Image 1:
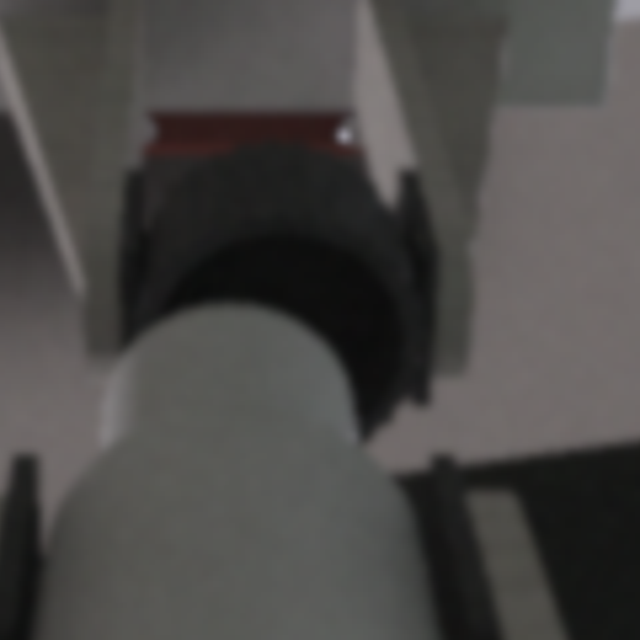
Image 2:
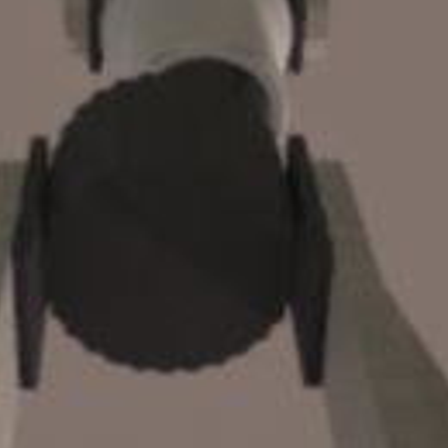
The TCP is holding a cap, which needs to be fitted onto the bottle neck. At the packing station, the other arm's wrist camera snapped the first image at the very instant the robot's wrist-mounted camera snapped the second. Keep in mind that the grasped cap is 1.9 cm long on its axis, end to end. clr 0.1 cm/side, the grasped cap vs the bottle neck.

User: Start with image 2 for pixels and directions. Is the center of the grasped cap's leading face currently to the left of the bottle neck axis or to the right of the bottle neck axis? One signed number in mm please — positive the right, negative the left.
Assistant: -5.2

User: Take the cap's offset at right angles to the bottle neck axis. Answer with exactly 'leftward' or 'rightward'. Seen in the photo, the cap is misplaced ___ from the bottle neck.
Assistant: leftward

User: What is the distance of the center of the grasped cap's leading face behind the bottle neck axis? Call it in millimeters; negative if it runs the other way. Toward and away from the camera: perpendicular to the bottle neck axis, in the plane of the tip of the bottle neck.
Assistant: -0.5
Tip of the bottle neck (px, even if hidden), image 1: (227,413)
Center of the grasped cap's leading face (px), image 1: (279,346)
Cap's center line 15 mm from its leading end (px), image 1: (273,278)
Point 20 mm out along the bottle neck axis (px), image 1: (224,314)
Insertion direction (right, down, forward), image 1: [0.00, 0.41, -0.91]
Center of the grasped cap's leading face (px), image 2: (166,172)
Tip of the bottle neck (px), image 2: (204,118)
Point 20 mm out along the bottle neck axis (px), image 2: (213,206)
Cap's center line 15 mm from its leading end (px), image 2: (169,248)
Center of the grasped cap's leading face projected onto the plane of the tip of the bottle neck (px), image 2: (164,117)
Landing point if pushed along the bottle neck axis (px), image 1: (286,413)
